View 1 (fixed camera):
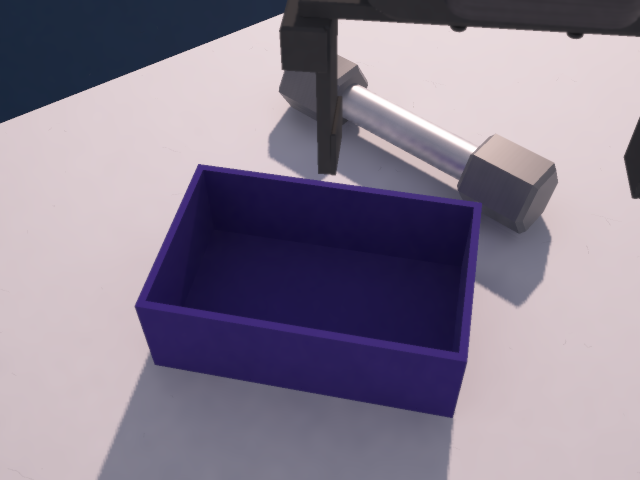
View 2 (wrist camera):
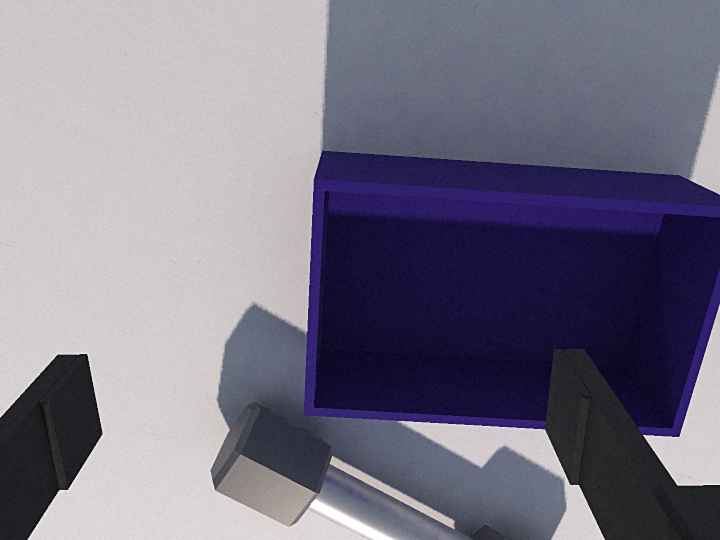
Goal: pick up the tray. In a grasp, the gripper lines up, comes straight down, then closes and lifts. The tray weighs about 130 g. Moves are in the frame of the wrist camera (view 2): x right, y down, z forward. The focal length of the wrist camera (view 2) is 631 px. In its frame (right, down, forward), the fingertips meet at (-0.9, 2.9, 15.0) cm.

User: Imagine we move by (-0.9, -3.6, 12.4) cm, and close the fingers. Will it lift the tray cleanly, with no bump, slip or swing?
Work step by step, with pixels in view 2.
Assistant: Open fingertips: (194, 256) and (442, 253)
Their height above the table: 1.4 cm
Way in: clear.
The fingers overlap it by 3.9 cm from their tips.
Width at the pads: 0.5 cm
Once gripped, the pads press on it head-on.
Weight: about 130 g
Center of mass: (494, 285), 7.6 cm horizontally from the middle of where it's gripped
The pads can hold that.
Answer: Yes
